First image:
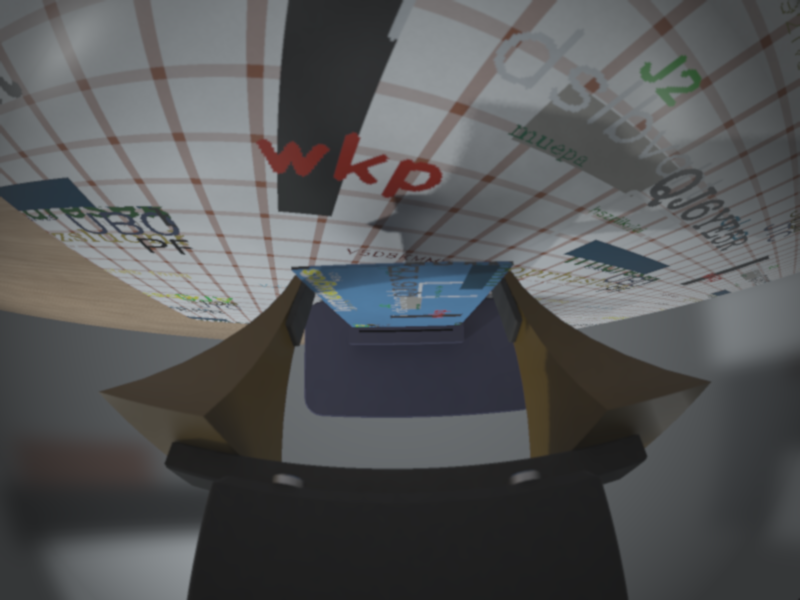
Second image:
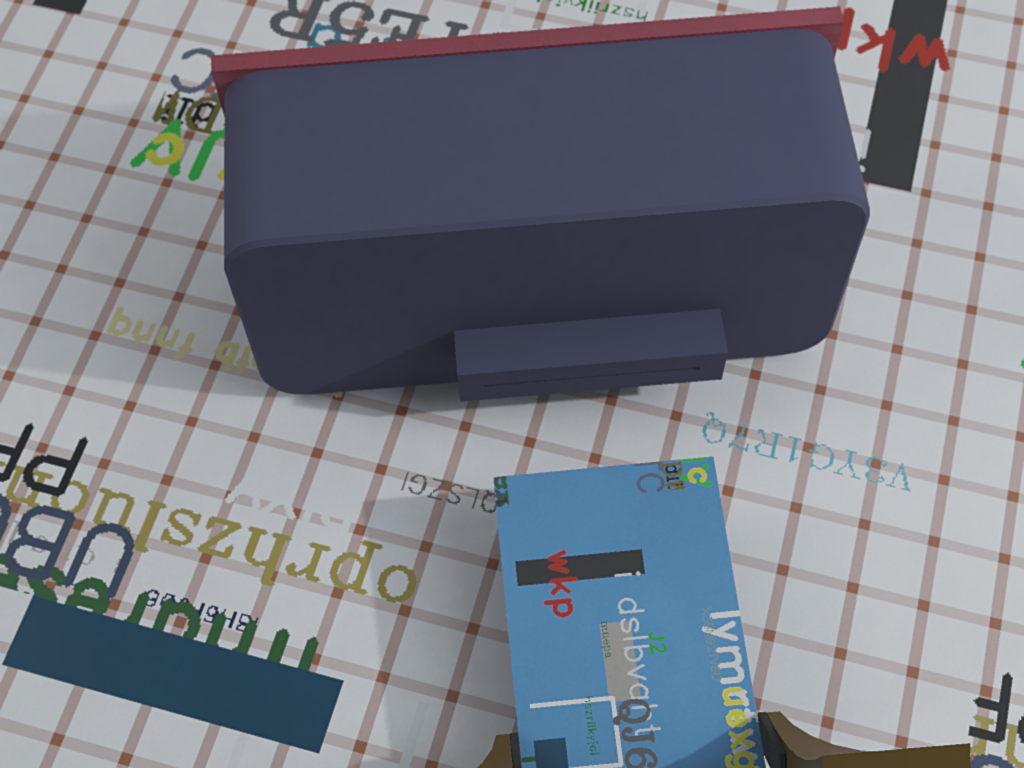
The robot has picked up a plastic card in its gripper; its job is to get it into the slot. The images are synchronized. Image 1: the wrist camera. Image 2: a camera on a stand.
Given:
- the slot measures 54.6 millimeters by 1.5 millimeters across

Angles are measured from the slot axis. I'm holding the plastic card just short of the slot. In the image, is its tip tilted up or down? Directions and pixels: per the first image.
Down
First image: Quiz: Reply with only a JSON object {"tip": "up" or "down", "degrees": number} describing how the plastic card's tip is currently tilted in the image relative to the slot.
{"tip": "down", "degrees": 2}
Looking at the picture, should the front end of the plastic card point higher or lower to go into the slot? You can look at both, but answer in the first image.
higher
